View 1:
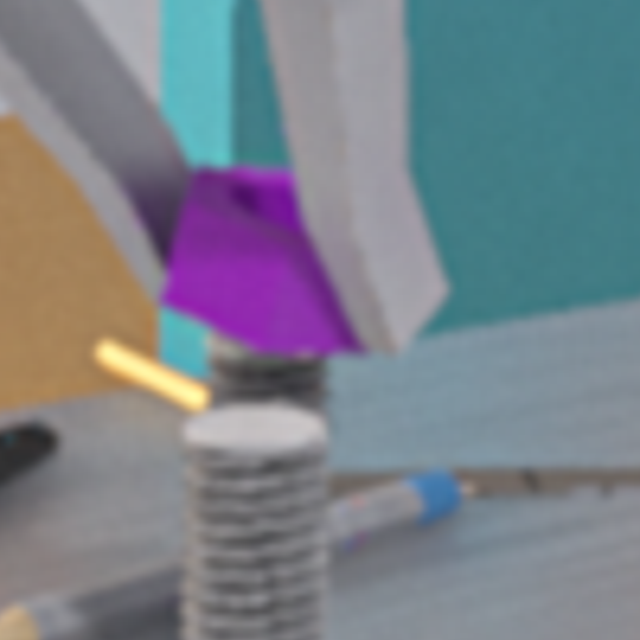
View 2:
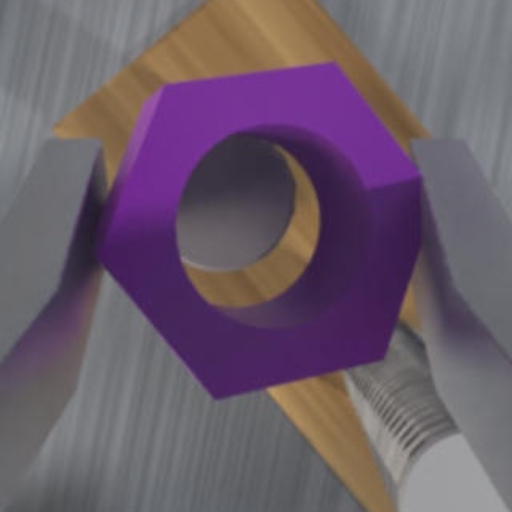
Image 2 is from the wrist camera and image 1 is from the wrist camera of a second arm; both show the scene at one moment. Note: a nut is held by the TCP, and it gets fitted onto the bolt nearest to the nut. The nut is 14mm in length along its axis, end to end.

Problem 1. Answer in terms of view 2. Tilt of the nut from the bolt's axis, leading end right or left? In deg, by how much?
left, 15°
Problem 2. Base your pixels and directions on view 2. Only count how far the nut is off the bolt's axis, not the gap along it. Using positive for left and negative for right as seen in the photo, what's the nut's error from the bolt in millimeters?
-1.9 mm
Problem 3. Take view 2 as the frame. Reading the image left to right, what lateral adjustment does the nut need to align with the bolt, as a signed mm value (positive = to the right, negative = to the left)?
-1.9 mm
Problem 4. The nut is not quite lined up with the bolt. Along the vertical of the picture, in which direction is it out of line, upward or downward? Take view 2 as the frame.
Downward
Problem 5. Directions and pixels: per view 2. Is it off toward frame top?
No
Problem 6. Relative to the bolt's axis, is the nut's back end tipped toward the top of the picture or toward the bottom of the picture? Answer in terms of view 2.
up
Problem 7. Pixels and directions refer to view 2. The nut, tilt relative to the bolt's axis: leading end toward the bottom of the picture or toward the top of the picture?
down
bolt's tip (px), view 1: (267,336)
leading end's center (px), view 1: (269,310)
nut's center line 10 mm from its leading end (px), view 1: (288,235)
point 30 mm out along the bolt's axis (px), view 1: (270,94)
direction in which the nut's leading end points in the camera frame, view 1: [-0.28, 0.91, 0.31]
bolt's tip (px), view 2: (220,197)
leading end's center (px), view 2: (238,220)
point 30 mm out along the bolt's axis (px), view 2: (201,220)
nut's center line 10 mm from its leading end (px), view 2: (265,223)
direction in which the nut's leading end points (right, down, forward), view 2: [-0.26, 0.08, 0.96]
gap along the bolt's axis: 3.9 mm
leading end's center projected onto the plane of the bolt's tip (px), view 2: (239,217)
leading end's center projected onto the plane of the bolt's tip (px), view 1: (268,341)
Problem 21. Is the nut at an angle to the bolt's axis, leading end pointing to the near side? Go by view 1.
no
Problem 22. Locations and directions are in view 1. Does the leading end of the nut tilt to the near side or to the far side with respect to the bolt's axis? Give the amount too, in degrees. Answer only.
far side, 8°
